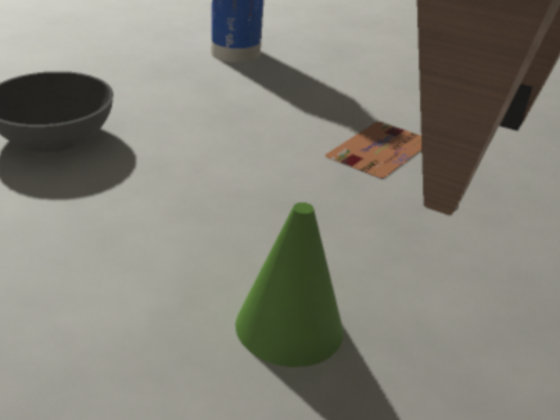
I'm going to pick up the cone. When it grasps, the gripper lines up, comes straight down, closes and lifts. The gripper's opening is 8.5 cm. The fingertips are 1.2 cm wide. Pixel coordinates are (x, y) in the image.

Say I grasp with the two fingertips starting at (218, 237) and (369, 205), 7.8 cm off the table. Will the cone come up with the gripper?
Yes.
